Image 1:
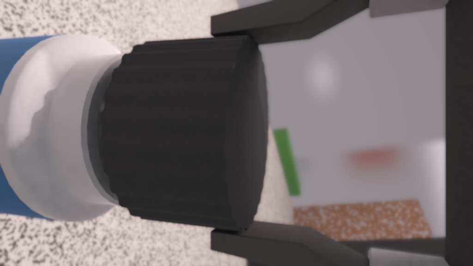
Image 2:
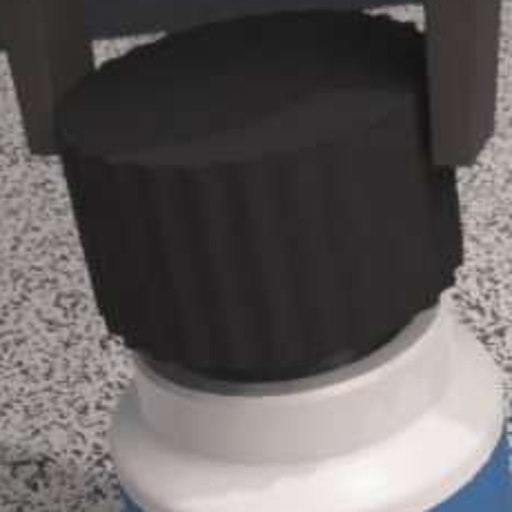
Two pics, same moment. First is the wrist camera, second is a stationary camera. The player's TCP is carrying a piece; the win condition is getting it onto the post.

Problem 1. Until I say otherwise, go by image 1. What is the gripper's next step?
It's lined up and straight, so slide it straight on.
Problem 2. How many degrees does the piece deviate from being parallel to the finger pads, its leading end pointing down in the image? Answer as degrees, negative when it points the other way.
-2
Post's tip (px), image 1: (140, 130)
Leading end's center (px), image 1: (160, 130)
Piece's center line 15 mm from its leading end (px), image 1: (208, 132)
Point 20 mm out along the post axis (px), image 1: (202, 132)
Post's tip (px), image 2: (284, 308)
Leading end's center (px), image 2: (277, 267)
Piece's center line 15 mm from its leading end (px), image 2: (259, 170)
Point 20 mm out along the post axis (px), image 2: (261, 180)
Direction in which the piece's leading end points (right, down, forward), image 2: [0.19, 0.87, 0.45]
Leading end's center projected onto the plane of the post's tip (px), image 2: (284, 308)
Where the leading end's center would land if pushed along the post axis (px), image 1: (140, 130)
